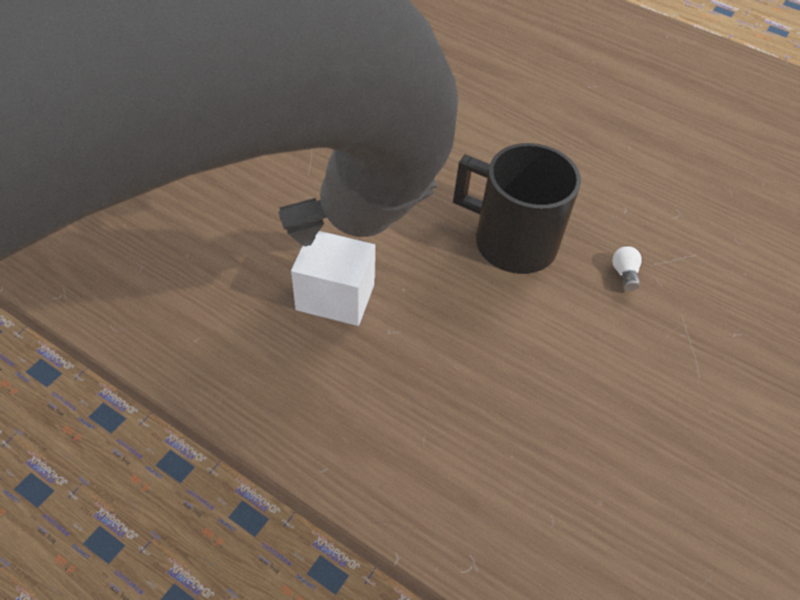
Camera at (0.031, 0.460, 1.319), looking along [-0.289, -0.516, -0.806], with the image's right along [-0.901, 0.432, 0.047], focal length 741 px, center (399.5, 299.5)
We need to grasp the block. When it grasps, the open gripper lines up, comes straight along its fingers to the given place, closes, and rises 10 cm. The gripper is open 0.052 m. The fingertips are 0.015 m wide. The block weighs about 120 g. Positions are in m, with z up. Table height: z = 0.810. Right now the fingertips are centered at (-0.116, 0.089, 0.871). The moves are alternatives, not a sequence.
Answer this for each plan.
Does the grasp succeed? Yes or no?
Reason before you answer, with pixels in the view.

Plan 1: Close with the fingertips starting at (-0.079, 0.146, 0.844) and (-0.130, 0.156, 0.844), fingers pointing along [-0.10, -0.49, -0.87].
Open fingertips: (325, 315) and (390, 304)
Their height above the table: 0.034 m
Way in: clear.
Between the pads: nothing. They close 0.002 m to the side of it.
Answer: No

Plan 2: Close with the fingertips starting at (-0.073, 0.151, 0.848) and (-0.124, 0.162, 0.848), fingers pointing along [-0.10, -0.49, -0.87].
Open fingertips: (320, 320) and (386, 308)
Their height above the table: 0.038 m
Way in: clear.
Between the pads: nothing. They close 0.009 m to the side of it.
Answer: No
